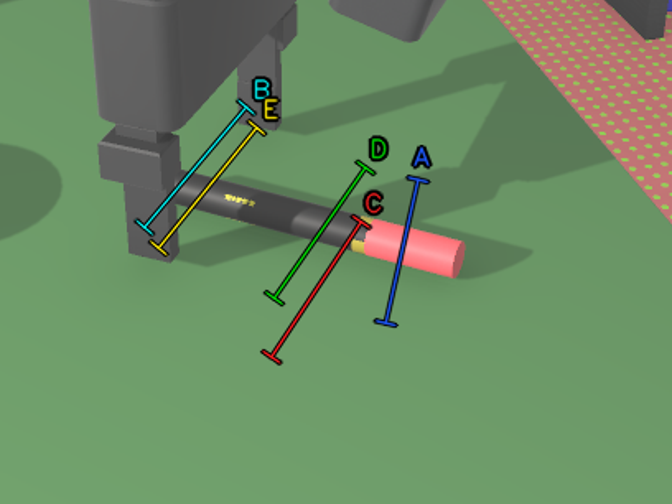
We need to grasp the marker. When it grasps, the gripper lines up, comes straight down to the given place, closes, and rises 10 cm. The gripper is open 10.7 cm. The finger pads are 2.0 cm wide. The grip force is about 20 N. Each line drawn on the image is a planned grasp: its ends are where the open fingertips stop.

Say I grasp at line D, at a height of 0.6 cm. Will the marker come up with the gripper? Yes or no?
Yes
